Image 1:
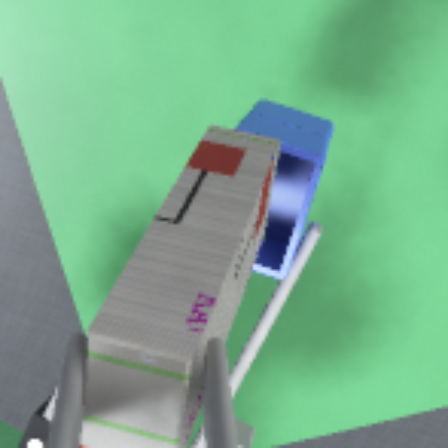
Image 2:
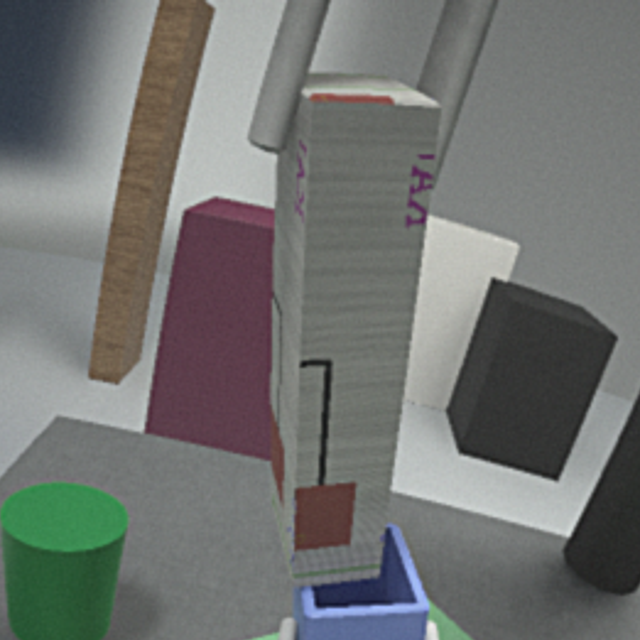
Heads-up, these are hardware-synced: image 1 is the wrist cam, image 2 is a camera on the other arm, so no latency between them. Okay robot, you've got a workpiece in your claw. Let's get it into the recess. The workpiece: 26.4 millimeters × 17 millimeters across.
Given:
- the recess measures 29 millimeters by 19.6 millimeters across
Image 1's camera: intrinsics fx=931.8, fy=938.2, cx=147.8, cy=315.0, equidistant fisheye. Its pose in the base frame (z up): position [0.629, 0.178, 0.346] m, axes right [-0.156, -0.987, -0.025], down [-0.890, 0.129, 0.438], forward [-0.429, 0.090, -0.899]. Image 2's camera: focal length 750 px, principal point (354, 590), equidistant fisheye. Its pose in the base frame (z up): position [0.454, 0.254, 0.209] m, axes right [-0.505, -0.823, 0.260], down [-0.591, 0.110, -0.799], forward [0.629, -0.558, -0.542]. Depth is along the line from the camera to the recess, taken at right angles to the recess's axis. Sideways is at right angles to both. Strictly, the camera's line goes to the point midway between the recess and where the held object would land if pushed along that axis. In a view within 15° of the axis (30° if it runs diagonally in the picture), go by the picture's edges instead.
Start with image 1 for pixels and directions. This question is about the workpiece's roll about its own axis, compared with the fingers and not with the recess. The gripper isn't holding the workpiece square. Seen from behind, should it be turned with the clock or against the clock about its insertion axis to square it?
It should be turned against the clock.
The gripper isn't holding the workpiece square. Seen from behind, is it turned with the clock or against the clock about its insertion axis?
It's turned with the clock.
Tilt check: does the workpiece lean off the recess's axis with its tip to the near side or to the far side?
near side
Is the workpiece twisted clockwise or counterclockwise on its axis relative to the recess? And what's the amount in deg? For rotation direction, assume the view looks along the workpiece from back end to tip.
counterclockwise, 6.2°
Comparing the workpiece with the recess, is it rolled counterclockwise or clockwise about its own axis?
counterclockwise
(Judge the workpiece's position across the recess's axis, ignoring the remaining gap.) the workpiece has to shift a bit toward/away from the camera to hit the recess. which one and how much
away, 4 mm
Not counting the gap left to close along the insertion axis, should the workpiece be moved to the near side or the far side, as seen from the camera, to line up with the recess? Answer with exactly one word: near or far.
far
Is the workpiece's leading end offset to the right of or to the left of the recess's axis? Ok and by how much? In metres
left, 0.007 m
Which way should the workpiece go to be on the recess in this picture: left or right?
right
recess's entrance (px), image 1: (259, 205)
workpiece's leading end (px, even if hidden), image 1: (238, 181)
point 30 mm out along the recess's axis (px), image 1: (242, 239)
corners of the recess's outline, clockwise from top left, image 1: (238, 137), (315, 162), (280, 272), (205, 247)
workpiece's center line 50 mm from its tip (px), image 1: (188, 288)
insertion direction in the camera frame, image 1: [0.23, -0.35, 0.91]
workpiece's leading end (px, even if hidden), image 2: (322, 538)
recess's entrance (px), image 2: (356, 564)
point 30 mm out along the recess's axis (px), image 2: (362, 426)
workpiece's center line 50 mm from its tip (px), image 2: (336, 315)
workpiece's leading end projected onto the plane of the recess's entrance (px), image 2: (321, 553)
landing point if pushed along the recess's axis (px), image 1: (240, 178)
